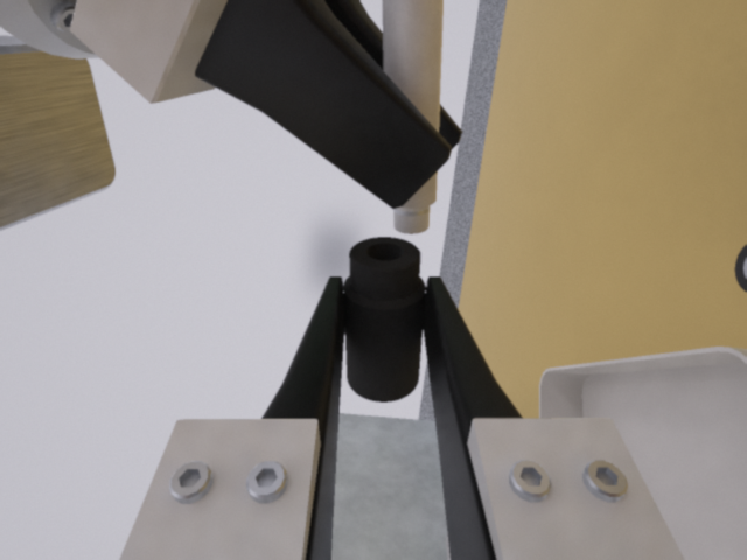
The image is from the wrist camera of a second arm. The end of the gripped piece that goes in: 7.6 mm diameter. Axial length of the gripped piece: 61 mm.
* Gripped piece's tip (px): (411, 227)
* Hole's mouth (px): (385, 251)
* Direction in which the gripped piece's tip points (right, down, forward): [0.04, 0.86, 0.51]
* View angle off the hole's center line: 62°
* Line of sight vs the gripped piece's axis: 66°
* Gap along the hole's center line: 3.7 mm
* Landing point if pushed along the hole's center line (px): (410, 242)
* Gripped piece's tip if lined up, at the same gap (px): (385, 235)

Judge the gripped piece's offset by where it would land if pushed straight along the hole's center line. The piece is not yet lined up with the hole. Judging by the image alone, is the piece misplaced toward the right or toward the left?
Toward the right

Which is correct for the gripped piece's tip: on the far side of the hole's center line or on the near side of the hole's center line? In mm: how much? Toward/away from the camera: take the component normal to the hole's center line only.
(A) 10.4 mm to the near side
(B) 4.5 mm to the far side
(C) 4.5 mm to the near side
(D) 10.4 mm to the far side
B

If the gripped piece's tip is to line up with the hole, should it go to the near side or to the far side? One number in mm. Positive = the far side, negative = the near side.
-4.5

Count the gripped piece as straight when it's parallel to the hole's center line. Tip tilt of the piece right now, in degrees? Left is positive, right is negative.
-2°

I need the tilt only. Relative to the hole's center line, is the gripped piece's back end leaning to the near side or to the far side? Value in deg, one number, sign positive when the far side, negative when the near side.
1
